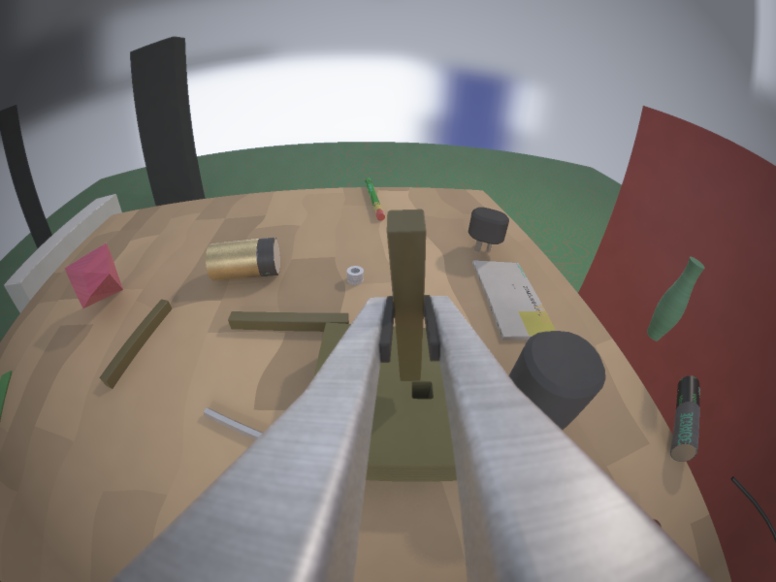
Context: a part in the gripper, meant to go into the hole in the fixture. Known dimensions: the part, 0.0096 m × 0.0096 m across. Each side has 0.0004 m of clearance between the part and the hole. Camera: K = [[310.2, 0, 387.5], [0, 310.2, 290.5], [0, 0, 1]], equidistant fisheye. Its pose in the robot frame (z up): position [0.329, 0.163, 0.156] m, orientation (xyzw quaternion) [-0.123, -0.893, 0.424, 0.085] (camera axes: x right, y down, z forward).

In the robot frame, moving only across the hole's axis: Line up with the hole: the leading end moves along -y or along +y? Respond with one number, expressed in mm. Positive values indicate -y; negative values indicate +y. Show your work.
Move right ≈ 7.5 mm, along [-0.87, 0.50, 0.00]
Move farther from the camera ≈ -1.2 mm, along [-0.50, -0.87, 0.00]
y: 7.5 × 0.5 + -1.2 × -0.87 = 4.8 mm
Answer: -4.8
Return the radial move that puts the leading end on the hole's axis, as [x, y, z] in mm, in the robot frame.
[-5.9, 4.8, 0.0]
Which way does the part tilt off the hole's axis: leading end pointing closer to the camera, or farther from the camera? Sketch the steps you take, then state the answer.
Leading end at [410, 371]
50 mm back along its center line: [408, 309]
If it were straight, that would be at [423, 289]
The difference has a component of 19.4 px closer to the camera
At about 1.82 px/mm, that's 19.4 / 1.82 = 10.7 mm
Its rear end leans asin(10.7 / 50) = 12° that way, so its leading end points farther from the camera
Answer: farther
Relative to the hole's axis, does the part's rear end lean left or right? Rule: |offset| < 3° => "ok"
left
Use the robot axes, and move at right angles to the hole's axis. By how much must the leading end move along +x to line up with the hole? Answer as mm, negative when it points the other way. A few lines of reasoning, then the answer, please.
Move right ≈ 7.5 mm, along [-0.87, 0.50, 0.00]
Move farther from the camera ≈ -1.2 mm, along [-0.50, -0.87, 0.00]
x: 7.5 × -0.87 + -1.2 × -0.5 = -5.9 mm
Answer: -5.9
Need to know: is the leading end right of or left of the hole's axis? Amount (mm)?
7.5 mm left
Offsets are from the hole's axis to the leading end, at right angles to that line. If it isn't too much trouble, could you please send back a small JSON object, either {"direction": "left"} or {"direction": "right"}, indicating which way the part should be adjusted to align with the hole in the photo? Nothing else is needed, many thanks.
{"direction": "right"}
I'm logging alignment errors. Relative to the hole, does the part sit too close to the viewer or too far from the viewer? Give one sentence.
It sits too far from the viewer.
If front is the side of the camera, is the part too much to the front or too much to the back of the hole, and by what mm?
Too much to the back, 1.2 mm.
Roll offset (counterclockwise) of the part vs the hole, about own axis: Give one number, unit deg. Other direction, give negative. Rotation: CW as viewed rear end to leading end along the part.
0
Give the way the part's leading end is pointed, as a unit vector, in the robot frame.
[-0.17, -0.15, -0.97]
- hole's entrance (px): [422, 389]
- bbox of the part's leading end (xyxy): [400, 362, 420, 381]
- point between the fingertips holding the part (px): [408, 302]
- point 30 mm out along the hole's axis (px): [431, 351]
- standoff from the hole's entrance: 11.2 mm
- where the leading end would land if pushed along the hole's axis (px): [407, 385]
